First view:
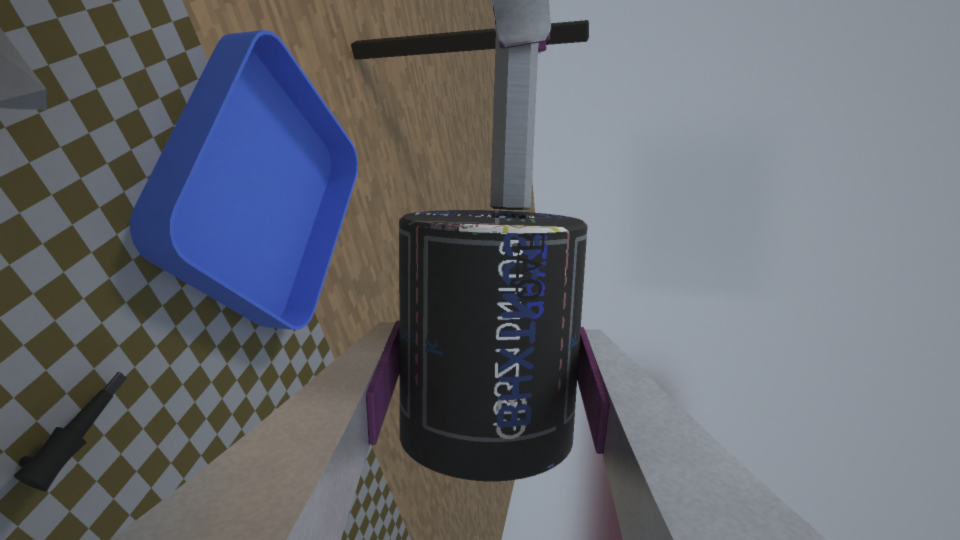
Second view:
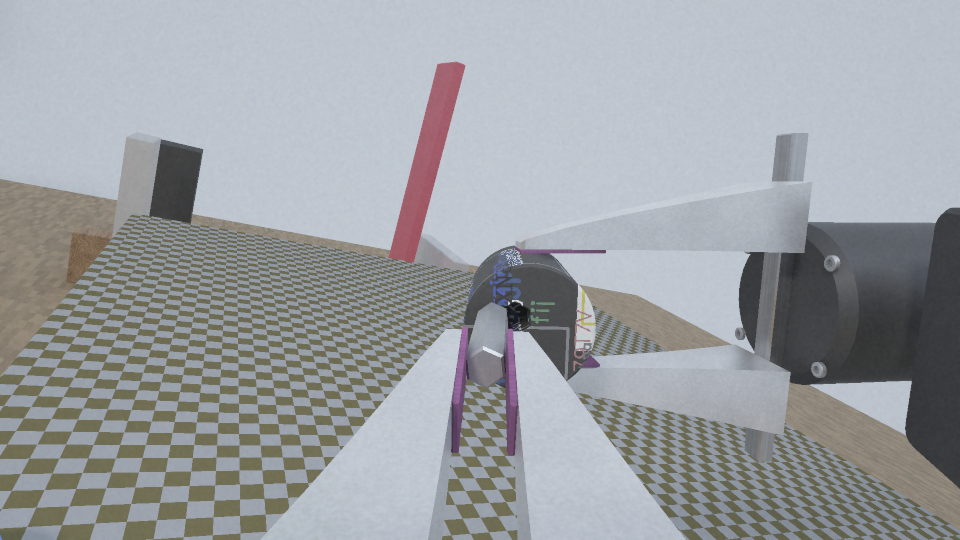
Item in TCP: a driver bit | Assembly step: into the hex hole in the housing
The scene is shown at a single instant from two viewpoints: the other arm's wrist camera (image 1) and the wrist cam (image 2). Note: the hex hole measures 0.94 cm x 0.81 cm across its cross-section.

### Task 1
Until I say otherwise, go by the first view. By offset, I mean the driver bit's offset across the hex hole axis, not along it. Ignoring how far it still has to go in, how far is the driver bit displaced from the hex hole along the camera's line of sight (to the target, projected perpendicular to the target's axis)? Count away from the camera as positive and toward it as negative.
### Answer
+6 mm
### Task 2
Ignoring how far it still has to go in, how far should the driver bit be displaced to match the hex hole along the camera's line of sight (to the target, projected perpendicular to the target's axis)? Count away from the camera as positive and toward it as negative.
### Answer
-6 mm
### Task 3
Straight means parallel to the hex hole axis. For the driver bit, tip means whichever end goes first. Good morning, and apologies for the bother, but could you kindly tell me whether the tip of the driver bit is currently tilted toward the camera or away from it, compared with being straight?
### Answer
Toward
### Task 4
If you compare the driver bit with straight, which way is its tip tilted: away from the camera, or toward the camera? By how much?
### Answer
Toward the camera, 2 degrees
